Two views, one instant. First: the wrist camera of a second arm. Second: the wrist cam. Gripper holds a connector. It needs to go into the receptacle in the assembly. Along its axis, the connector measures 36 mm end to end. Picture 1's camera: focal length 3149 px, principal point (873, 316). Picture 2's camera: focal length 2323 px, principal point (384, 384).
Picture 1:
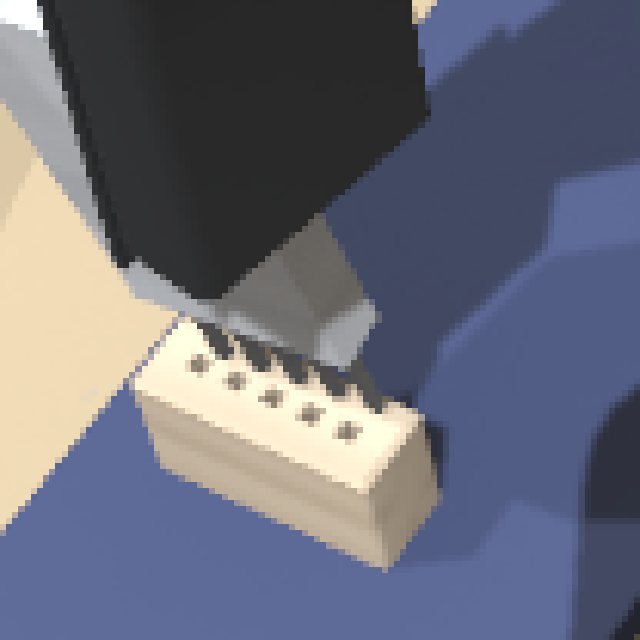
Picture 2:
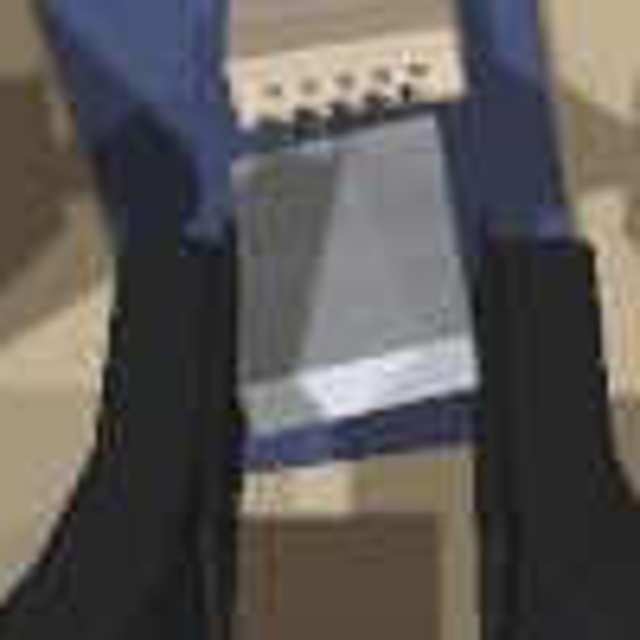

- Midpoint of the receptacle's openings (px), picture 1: (273, 395)
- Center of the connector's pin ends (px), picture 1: (300, 379)
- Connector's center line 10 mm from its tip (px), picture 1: (244, 287)
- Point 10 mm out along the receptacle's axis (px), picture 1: (241, 290)
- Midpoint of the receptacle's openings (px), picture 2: (346, 82)
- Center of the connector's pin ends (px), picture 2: (334, 105)
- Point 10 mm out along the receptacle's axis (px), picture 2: (346, 169)
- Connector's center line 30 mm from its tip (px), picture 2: (356, 336)
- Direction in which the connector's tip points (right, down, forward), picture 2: [-0.06, -0.55, 0.83]
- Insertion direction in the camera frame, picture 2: [-0.01, -0.67, 0.74]
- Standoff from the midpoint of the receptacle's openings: 1 mm
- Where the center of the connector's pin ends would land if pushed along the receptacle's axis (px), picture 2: (334, 100)
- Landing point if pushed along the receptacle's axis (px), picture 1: (302, 386)
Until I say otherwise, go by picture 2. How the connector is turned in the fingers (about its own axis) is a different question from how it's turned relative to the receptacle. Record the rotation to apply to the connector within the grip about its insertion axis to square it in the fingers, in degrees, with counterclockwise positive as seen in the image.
-13.1°
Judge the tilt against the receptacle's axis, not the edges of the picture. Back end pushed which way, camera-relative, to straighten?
Away from the camera.
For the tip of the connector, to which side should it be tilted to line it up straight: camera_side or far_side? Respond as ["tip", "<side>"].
["tip", "camera_side"]
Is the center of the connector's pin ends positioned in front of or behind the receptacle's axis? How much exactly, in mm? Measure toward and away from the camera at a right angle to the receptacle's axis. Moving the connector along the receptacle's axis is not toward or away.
Behind, 1 mm
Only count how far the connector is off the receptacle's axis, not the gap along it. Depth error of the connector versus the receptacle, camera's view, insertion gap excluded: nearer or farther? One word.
farther
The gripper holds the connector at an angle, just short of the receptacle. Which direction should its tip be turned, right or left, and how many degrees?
Right, 2.7 degrees
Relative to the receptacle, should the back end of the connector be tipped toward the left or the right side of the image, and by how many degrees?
Toward the left side, 2.7 degrees
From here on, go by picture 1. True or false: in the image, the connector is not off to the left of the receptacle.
True
